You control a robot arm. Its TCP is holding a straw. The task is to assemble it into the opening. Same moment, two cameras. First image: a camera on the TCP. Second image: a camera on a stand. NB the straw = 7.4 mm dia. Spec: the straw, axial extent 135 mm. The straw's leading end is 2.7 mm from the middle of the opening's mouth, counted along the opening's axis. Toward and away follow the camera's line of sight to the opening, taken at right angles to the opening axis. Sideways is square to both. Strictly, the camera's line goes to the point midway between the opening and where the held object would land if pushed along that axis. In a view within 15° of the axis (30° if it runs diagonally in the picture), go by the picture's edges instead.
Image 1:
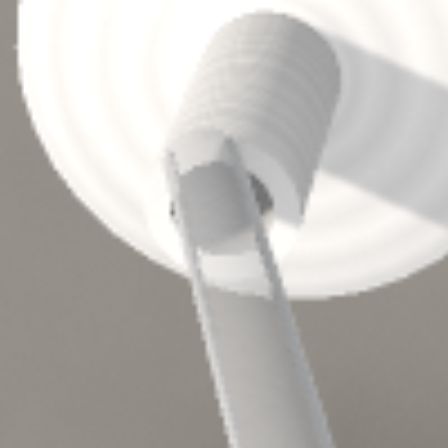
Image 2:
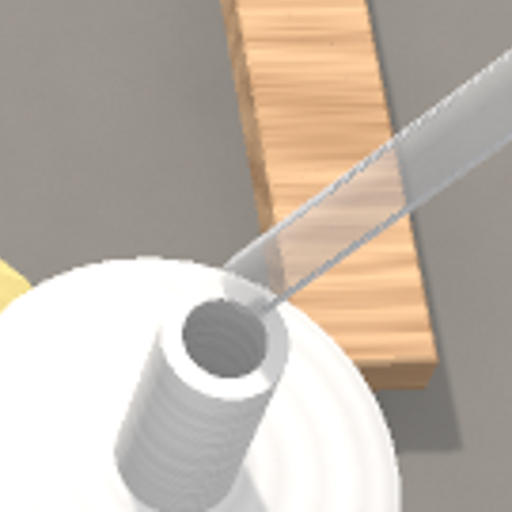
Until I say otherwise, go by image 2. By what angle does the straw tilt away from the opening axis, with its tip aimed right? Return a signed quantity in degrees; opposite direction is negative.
-16

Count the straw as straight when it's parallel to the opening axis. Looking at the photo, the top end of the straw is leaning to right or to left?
right
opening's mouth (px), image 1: (221, 209)
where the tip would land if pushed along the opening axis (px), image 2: (245, 296)
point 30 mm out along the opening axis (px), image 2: (278, 211)
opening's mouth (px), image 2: (225, 338)
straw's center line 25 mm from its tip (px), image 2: (350, 211)
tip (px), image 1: (203, 163)
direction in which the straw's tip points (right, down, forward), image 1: [-0.07, -0.31, 0.95]

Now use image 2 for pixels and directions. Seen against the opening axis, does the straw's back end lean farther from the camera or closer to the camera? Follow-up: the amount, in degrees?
1° closer
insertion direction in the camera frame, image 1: [0.21, -0.36, 0.91]

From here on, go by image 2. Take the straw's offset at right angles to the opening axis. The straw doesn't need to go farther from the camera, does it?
No, it doesn't.

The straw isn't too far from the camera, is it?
Yes, it is.
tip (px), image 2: (250, 285)
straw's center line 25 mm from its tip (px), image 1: (235, 279)
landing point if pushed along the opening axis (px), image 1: (208, 151)
